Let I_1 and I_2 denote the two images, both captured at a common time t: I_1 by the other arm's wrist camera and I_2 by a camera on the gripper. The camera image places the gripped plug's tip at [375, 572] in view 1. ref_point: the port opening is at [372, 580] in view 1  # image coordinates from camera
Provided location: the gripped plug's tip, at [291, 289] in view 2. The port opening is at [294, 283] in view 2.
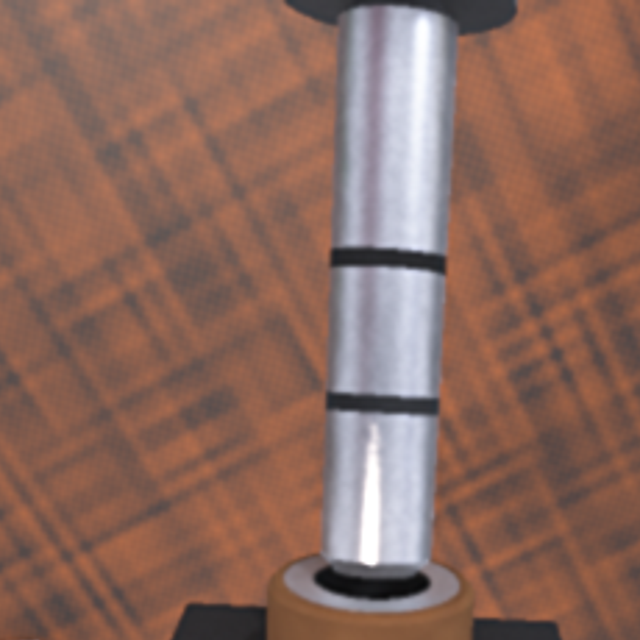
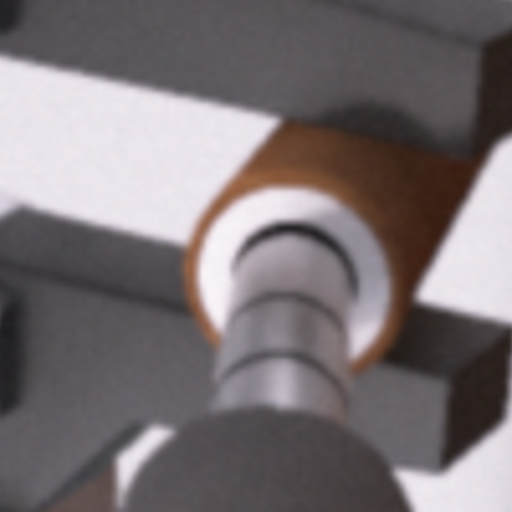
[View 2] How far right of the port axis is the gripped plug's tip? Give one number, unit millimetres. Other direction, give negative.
0

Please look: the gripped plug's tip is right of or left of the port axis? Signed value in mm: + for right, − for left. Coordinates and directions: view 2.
0

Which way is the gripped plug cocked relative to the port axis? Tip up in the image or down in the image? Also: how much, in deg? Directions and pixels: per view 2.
1° up

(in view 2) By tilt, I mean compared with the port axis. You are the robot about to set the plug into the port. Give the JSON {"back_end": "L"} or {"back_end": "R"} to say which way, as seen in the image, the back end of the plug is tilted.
{"back_end": "R"}

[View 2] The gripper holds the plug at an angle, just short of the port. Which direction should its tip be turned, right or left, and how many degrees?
Right, 11 degrees
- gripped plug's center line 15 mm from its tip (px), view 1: [386, 301]
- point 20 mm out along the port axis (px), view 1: [387, 213]
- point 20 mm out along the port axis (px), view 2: [193, 430]
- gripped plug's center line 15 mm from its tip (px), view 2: [280, 402]
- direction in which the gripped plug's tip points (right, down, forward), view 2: [0.02, -0.51, 0.86]
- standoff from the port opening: 1 mm
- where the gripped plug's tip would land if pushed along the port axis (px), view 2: [293, 286]
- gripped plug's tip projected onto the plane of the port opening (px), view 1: [375, 580]

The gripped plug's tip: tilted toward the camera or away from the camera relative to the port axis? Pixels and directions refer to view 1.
toward

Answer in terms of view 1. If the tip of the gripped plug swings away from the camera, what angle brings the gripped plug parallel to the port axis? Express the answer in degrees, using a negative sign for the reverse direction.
11
